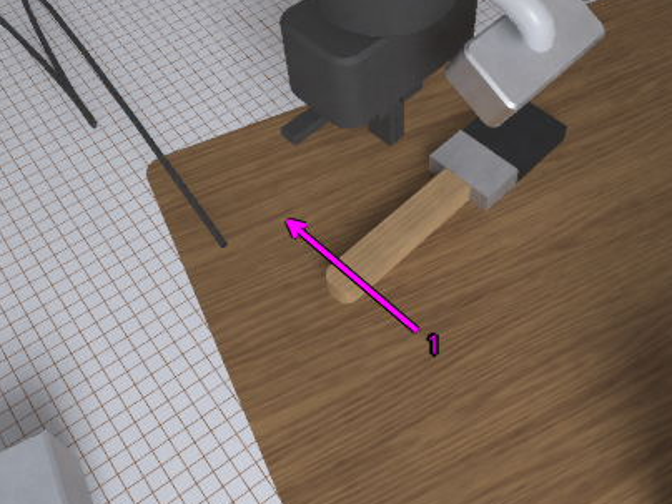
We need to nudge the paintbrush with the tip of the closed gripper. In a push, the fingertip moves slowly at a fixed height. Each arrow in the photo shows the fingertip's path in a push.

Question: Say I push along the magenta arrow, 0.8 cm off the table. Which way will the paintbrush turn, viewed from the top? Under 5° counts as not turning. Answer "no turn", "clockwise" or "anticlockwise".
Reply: clockwise
